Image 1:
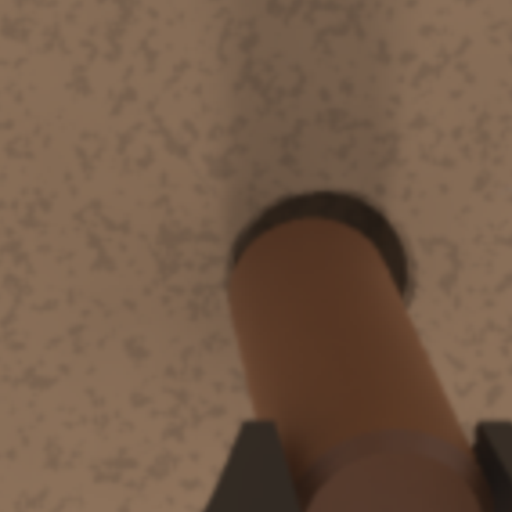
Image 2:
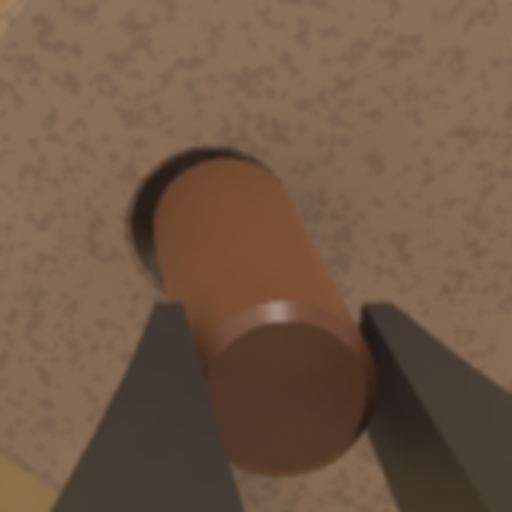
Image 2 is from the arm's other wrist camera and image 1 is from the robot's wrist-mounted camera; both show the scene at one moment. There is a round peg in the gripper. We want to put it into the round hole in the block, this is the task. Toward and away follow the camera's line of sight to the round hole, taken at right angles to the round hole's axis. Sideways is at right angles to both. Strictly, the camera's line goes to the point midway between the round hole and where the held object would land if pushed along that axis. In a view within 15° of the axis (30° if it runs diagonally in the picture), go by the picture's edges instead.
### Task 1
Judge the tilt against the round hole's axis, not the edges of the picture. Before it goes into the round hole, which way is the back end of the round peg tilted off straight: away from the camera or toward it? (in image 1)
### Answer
The back end is tilted 2° away from the camera.
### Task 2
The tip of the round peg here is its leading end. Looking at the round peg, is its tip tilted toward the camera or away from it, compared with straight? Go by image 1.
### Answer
toward
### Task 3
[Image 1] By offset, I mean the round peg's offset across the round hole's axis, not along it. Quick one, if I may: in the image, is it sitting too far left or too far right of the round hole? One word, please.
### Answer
left
